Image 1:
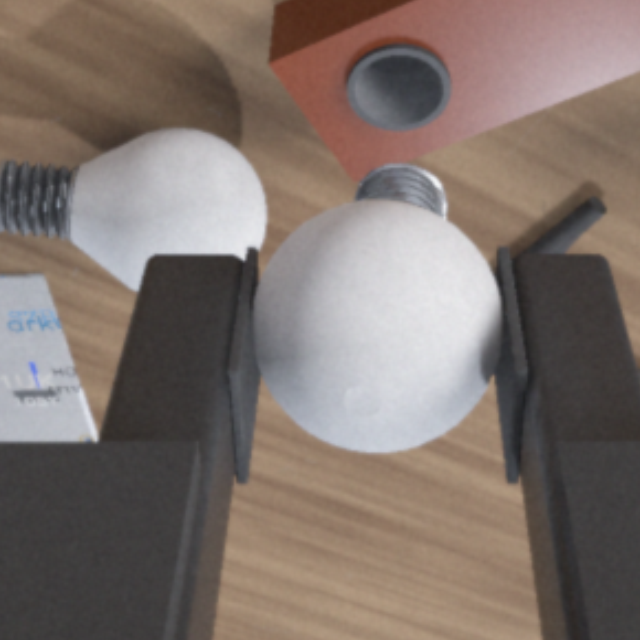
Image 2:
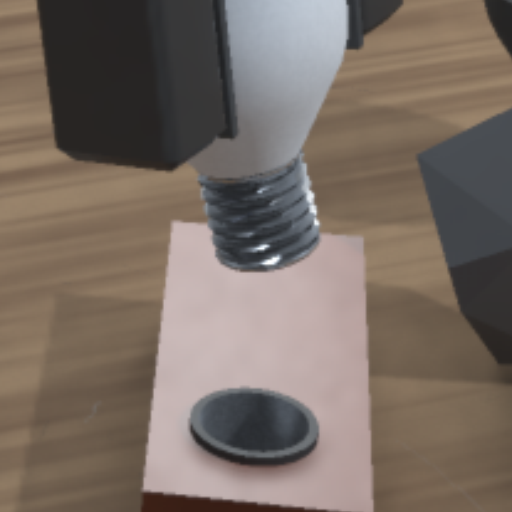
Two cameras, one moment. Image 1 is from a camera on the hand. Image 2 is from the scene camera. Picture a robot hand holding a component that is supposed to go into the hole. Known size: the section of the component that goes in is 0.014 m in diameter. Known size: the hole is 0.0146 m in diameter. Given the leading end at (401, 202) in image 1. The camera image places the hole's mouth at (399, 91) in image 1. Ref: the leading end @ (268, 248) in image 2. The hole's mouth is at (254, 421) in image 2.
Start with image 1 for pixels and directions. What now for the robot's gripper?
Tilt the component's rear end 6° right and 14° to the far side, pivoting on its leading end. Then push it straight in.
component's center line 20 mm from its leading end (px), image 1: (387, 273)
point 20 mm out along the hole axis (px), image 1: (400, 172)
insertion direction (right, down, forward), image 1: [0.00, -0.69, 0.72]
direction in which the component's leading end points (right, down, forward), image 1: [0.11, -0.49, 0.86]
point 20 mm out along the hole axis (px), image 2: (265, 293)
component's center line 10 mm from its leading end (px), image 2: (253, 180)
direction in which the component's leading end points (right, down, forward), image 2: [0.28, 0.89, 0.36]
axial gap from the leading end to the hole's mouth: 26.7 mm
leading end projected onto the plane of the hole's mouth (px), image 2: (253, 421)
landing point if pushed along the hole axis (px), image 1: (399, 90)
